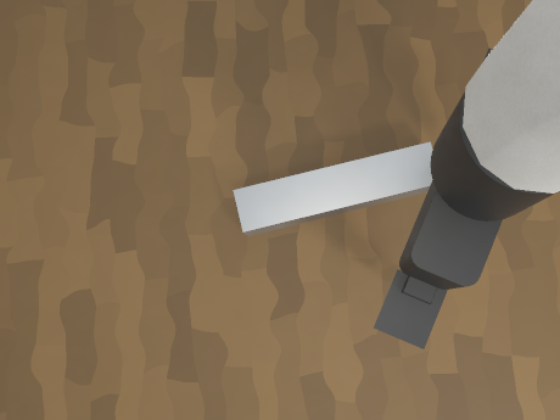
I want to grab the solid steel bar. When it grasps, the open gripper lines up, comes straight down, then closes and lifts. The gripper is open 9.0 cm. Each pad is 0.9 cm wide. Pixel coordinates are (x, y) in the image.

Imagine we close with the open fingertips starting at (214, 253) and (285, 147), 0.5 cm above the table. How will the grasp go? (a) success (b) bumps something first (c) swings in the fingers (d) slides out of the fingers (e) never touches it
d
